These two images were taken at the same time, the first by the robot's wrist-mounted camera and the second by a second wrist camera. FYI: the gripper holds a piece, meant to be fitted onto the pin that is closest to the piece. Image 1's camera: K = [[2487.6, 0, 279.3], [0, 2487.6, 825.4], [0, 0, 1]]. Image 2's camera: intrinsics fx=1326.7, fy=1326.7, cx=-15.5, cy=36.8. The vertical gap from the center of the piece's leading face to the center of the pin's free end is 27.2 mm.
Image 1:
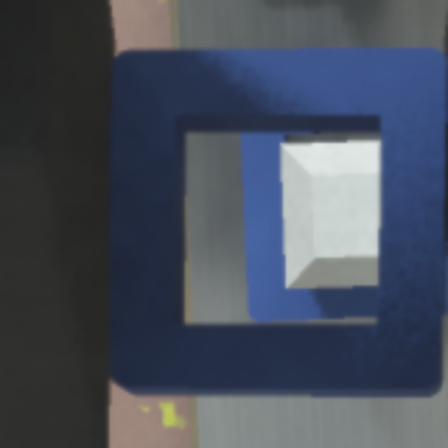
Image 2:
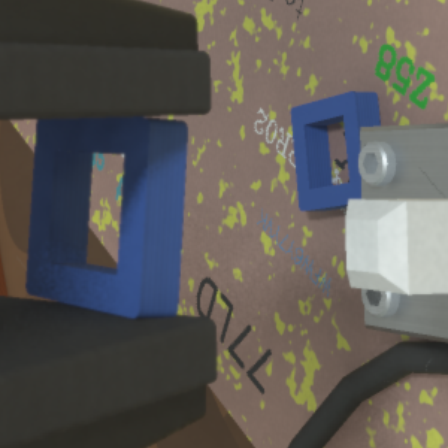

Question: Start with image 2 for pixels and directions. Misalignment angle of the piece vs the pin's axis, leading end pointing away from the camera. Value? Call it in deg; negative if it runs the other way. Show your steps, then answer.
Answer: If it were straight, the piece would be seen about 62° from end-on
It's seen about 51° from end-on
Its tail end leans 62 - 51 = 11° nearer to the camera, so its leading end points further from the camera
Final answer: 11

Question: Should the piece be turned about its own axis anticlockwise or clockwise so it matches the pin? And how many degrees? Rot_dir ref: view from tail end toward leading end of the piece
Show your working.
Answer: Across its leading end, its midline runs from (118, 305) to (129, 119)
Matched to the pin, that would run from (121, 306) to (127, 119)
So it's rolled about 2° clockwise
Final answer: 2° anticlockwise

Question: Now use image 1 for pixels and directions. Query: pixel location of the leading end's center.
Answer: (284, 233)

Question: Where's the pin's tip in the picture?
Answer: (353, 215)

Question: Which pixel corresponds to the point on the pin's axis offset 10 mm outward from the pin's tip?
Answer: (352, 219)

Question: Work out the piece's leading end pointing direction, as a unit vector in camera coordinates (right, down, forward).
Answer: [0.09, -0.08, 0.99]

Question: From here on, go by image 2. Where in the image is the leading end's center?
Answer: (124, 212)

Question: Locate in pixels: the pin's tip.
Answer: (361, 245)

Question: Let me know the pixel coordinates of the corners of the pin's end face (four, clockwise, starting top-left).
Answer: (345, 219), (377, 220), (378, 273), (346, 269)

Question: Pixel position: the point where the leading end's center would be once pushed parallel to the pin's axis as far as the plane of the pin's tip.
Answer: (360, 210)

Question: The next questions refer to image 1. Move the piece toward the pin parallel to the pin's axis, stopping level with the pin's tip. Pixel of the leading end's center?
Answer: (298, 219)

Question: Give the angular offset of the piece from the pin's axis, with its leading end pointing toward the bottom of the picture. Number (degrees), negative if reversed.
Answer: 11

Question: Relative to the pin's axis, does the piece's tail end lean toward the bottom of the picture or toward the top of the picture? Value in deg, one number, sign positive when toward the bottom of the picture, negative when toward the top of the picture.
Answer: -11

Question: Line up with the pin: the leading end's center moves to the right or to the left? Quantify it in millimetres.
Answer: 3.6 mm right
